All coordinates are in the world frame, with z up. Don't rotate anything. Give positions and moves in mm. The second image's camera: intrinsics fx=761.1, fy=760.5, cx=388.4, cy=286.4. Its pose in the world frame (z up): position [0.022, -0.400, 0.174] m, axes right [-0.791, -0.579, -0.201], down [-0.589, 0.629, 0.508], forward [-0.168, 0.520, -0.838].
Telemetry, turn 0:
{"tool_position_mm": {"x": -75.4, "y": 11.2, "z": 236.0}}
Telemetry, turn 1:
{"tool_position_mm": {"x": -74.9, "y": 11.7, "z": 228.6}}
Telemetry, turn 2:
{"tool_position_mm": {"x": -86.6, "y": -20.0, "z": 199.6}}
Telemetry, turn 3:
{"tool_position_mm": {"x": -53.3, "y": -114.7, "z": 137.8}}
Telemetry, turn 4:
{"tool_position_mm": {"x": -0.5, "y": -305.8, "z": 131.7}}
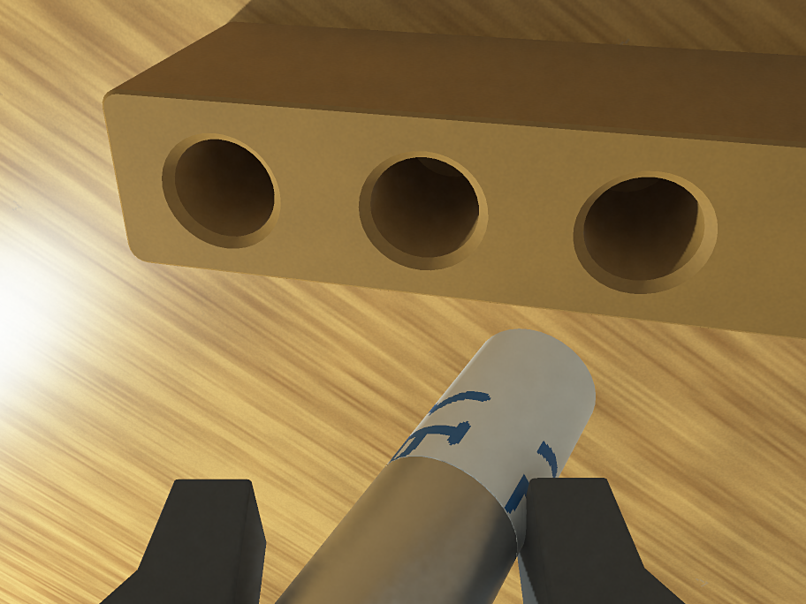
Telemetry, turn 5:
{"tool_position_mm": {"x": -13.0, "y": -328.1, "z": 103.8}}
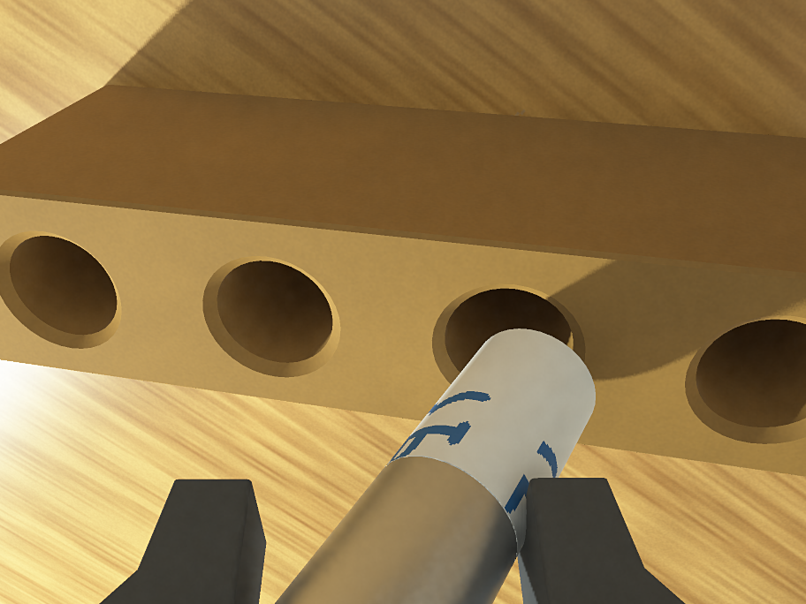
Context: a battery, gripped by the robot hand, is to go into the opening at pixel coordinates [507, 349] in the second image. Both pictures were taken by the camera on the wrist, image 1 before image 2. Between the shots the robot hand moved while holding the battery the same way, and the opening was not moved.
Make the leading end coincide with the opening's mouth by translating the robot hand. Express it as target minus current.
{"x": 5.0, "y": 1.8, "z": -6.4}

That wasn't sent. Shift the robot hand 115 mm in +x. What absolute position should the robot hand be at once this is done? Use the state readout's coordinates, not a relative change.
{"x": 102.0, "y": -328.1, "z": 103.8}

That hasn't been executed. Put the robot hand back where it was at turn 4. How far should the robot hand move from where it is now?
{"x": 12.5, "y": 22.3, "z": 27.9}
